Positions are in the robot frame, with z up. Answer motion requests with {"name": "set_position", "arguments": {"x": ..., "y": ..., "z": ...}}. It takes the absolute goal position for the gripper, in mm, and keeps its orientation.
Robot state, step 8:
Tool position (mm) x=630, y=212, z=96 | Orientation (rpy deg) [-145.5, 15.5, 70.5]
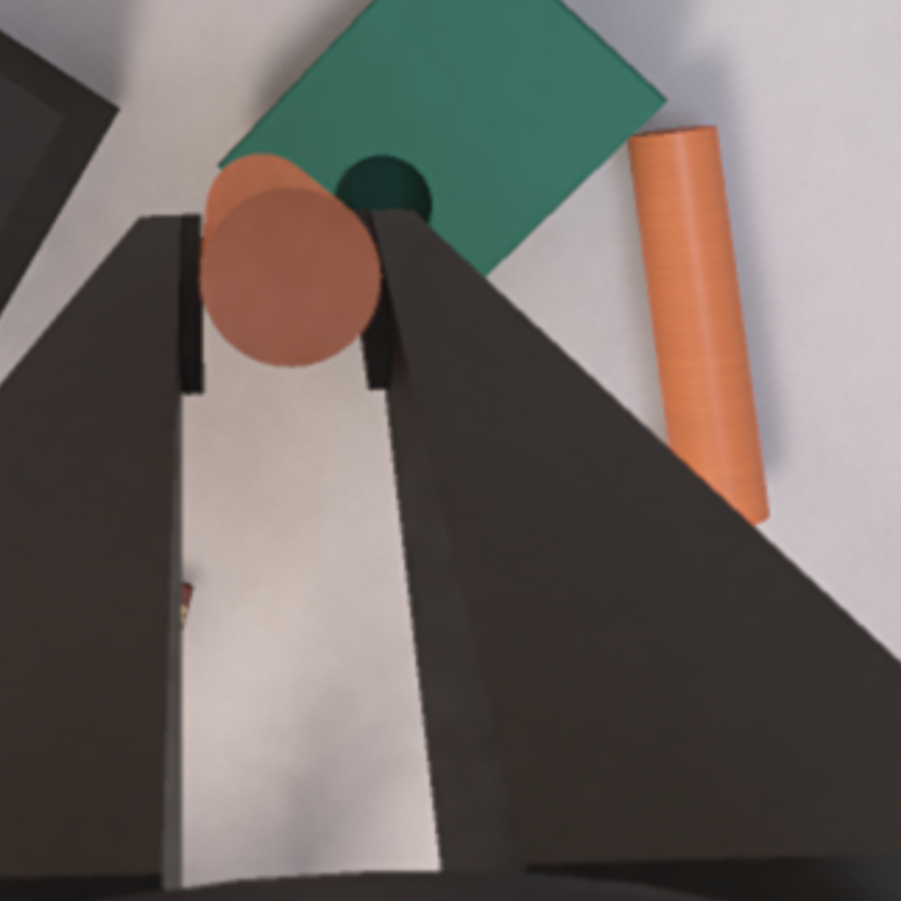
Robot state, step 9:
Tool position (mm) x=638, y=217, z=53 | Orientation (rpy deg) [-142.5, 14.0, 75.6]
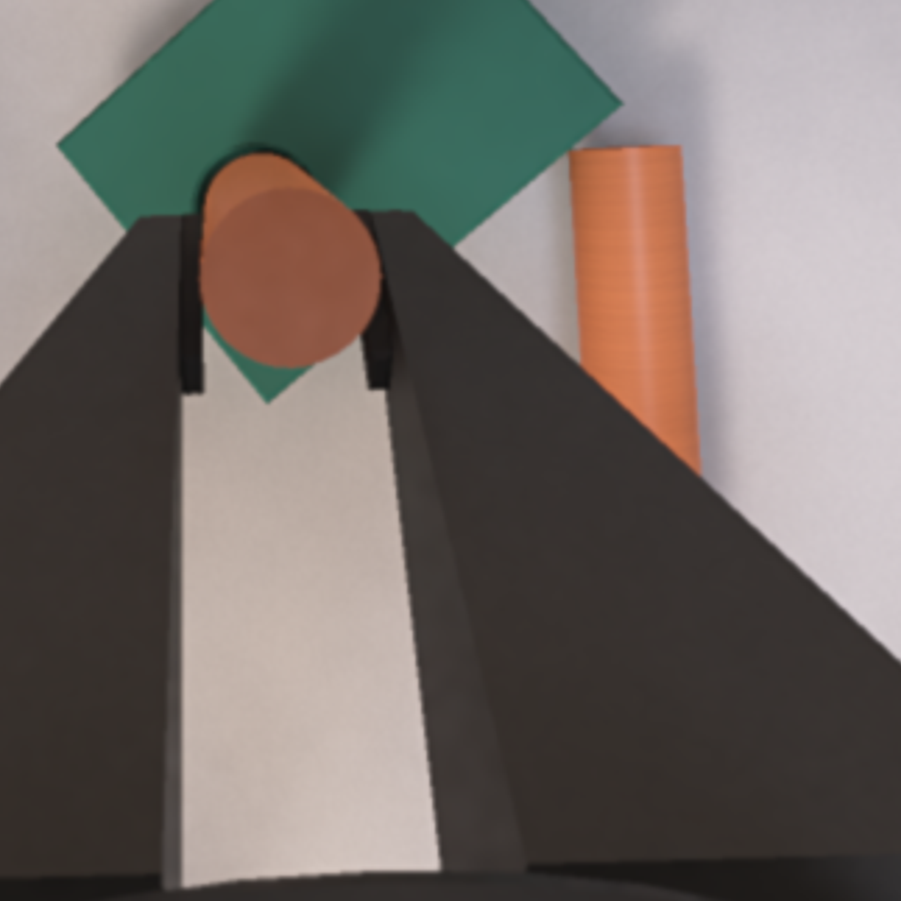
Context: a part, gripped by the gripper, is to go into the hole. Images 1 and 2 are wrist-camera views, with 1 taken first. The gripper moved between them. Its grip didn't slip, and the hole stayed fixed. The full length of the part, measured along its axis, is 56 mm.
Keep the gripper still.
{"name": "set_position", "arguments": {"x": 638, "y": 217, "z": 53}}
